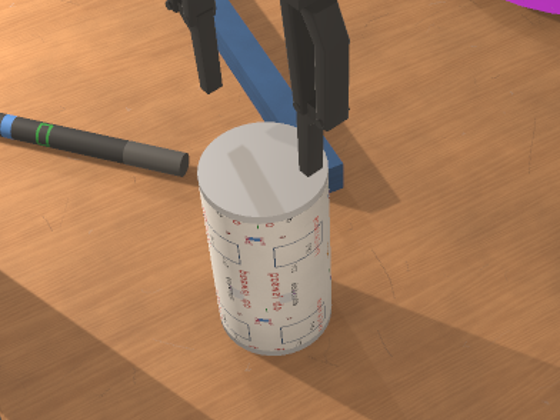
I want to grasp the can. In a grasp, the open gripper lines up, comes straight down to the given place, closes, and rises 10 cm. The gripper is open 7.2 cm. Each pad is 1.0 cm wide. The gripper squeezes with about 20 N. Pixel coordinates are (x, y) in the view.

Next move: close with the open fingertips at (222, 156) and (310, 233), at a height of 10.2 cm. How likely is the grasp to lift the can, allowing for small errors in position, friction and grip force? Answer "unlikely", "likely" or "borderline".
likely
